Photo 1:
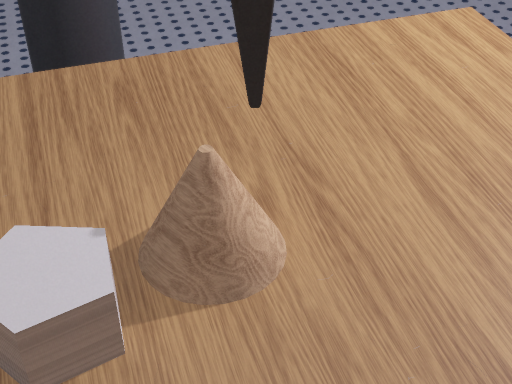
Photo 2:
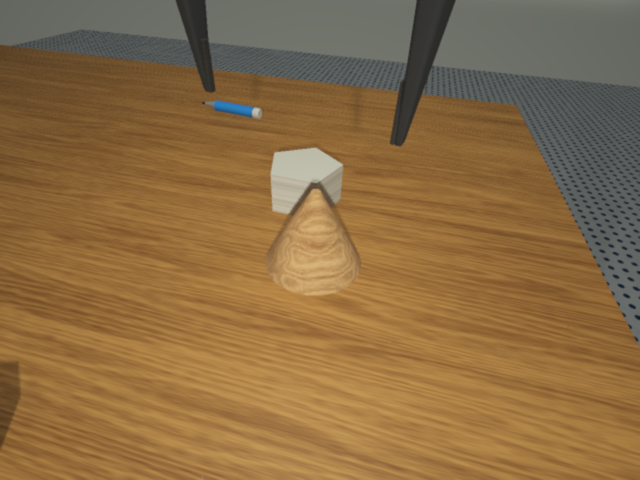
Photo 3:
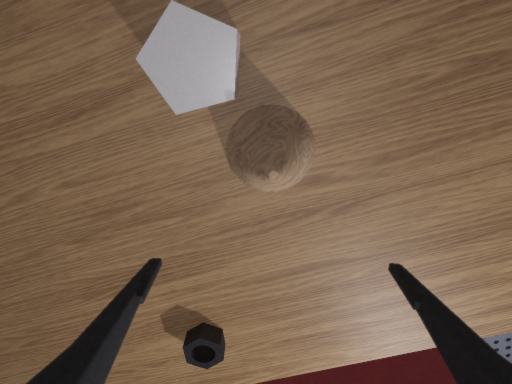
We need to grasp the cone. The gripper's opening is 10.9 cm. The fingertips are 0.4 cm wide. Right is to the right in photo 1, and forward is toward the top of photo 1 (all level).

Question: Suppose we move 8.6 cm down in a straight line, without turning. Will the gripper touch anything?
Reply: No
